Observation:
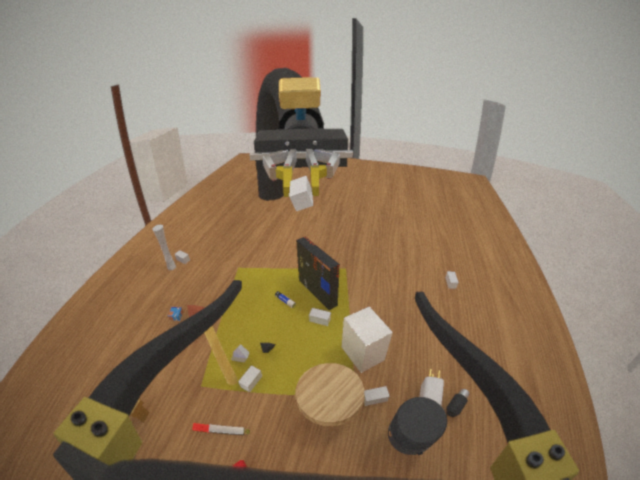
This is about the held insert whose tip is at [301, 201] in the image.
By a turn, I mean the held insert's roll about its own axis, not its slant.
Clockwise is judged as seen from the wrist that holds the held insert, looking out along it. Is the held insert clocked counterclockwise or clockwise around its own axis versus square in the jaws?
Clockwise
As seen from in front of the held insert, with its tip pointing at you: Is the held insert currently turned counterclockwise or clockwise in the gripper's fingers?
Counterclockwise
